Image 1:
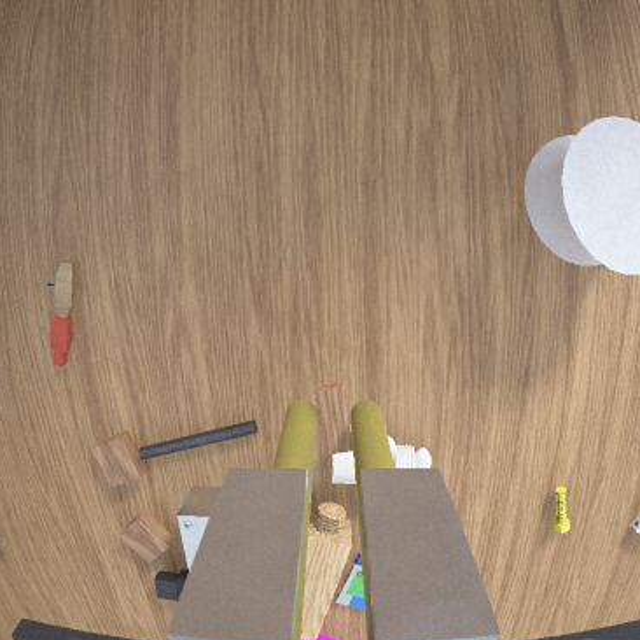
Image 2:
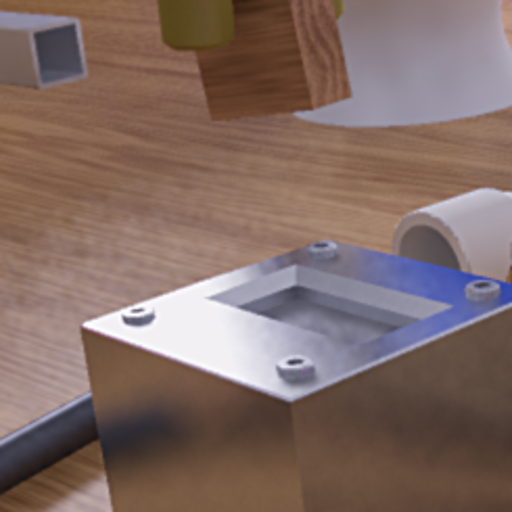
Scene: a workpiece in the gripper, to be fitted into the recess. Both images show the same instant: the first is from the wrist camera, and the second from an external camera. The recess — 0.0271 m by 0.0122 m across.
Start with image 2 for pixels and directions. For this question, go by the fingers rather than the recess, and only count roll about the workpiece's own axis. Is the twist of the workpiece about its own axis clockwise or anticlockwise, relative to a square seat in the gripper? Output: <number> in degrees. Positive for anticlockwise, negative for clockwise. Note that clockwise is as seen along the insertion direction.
9
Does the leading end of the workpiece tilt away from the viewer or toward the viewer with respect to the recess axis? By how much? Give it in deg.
6° toward
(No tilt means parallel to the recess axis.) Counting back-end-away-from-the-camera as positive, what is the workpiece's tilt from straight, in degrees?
6 degrees
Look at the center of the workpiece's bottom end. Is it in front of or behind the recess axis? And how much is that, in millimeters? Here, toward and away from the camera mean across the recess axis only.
100.7 mm behind
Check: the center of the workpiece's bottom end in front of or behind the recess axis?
Behind
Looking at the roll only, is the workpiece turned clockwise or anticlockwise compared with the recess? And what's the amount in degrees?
9° anticlockwise
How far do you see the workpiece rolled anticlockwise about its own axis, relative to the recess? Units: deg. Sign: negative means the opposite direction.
9
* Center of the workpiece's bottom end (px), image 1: (334, 410)
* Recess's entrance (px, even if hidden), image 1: (224, 549)
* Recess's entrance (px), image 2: (325, 302)
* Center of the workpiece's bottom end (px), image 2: (281, 109)
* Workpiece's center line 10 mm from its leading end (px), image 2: (269, 56)
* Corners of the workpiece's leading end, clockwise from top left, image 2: (211, 121), (251, 108), (352, 97), (313, 110)
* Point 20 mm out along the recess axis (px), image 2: (307, 151)
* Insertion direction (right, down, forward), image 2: [0.08, 0.93, 0.37]
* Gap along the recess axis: 3.8 mm
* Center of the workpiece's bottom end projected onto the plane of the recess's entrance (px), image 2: (283, 129)
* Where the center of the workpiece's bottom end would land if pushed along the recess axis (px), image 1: (334, 407)
